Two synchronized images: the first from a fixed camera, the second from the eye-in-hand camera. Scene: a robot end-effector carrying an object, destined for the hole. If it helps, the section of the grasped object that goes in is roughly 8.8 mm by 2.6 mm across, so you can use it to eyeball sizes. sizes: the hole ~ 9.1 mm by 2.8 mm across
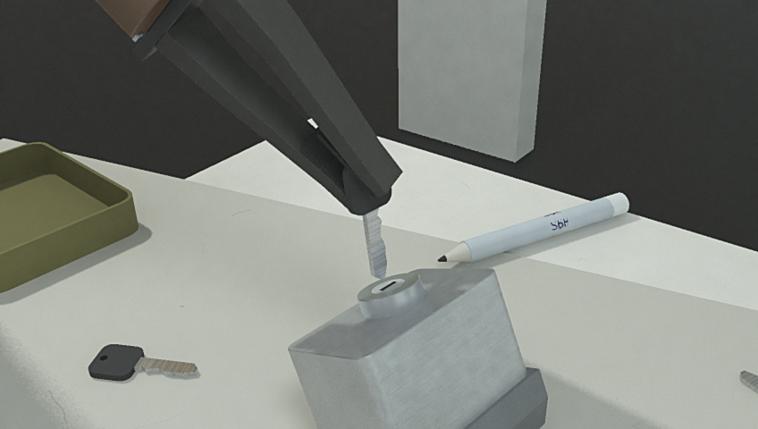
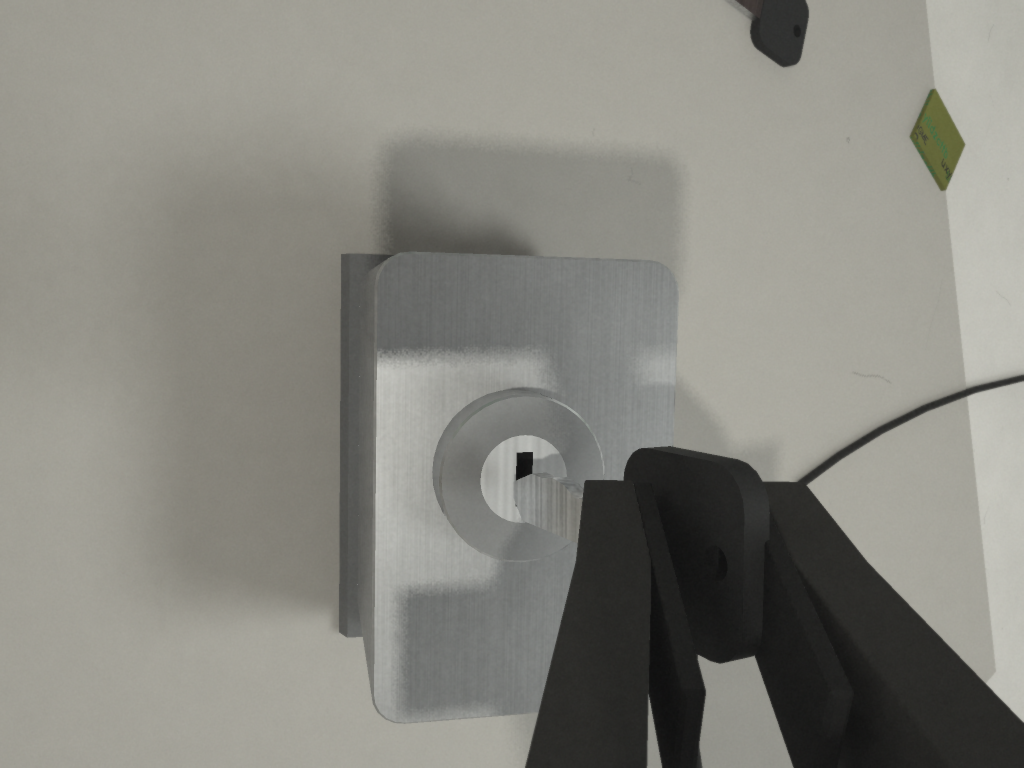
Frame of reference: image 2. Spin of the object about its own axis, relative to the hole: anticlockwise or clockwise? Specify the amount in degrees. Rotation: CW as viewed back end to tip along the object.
anticlockwise, 1°
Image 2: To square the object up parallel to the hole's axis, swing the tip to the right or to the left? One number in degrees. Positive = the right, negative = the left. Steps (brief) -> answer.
Tip at (520, 489)
50 mm back along its center line: (728, 561)
If it were straight, that would be at (626, 582)
The difference has a component of 107.9 px to the right
At about 8.56 px/mm, that's 107.9 / 8.56 = 12.6 mm
Its back end leans asin(12.6 / 50) = 15° that way, so its tip points to the left
=> 15
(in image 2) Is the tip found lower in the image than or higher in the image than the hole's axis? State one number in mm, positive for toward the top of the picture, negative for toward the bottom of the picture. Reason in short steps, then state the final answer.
Tip at (520, 489), hole at (524, 479)
Gap along the axis ≈ 4.3 mm
Pushed straight in, it lands at (514, 484)
Its miss has a component of 4.4 px toward the bottom of the picture
Scale that way ≈ 5.91 px/mm
Offset = 4.4 / 5.91 = 0.7 mm
=> -0.7
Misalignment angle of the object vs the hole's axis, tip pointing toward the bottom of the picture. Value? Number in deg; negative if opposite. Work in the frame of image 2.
1
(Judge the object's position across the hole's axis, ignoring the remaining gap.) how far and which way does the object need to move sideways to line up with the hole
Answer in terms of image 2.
1.6 mm right
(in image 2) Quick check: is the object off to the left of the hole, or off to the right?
It's off to the left.
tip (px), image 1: (381, 277)
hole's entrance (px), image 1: (387, 286)
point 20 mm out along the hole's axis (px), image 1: (373, 243)
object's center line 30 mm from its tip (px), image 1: (372, 213)
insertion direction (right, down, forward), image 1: [0.32, 0.93, 0.20]
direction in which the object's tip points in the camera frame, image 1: [0.13, 0.92, 0.37]
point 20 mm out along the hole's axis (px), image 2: (555, 505)
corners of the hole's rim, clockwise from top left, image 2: (516, 452), (532, 452), (531, 505), (515, 506)
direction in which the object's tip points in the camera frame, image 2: [-0.46, -0.06, 0.89]
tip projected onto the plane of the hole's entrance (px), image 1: (384, 286)
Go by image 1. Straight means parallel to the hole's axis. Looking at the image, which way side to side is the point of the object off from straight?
Left
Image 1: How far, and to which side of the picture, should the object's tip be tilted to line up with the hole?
10° to the right
